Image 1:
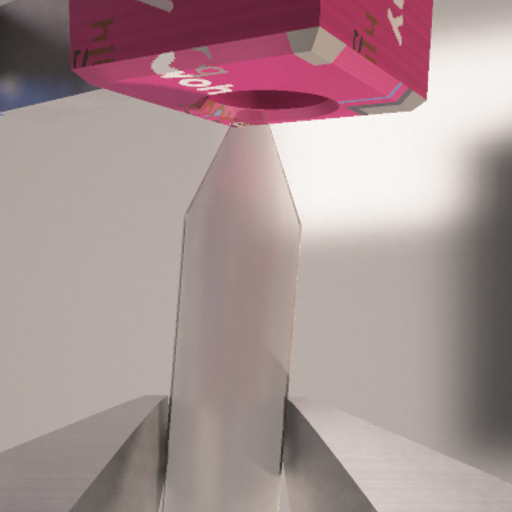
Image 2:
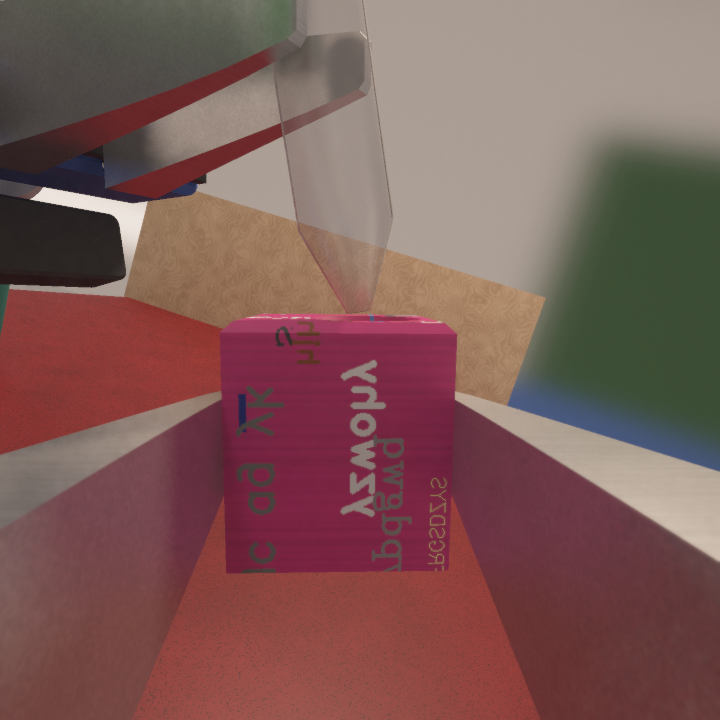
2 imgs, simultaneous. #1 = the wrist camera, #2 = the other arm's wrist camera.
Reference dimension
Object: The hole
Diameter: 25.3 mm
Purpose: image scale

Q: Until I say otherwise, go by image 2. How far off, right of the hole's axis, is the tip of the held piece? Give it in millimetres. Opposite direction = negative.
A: -1.8

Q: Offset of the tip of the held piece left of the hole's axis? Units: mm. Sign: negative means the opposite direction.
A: 1.8

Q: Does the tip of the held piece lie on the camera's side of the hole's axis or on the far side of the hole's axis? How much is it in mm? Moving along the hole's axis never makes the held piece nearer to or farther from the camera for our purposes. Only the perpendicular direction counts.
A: 2.6 mm to the camera's side

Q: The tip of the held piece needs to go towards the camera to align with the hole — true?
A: No

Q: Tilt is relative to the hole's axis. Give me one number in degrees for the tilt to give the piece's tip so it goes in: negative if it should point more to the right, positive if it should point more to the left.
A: +9°

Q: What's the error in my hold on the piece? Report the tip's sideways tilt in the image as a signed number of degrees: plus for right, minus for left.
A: 9°

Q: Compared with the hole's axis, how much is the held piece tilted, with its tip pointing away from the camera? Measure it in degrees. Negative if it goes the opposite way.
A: -1

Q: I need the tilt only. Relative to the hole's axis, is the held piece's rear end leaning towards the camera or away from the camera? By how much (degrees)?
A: 1 degree away
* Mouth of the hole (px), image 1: (267, 106)
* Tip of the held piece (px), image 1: (251, 115)
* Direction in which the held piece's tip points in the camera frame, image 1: [0.08, -1.00, -0.03]
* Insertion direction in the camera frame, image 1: [0.02, -0.98, -0.17]
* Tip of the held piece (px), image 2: (358, 312)
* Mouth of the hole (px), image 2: (365, 318)
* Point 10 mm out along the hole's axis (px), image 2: (366, 279)
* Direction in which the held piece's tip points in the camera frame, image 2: [0.15, 0.98, 0.11]
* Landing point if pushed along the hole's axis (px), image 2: (358, 318)
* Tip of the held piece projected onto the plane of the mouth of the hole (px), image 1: (251, 106)
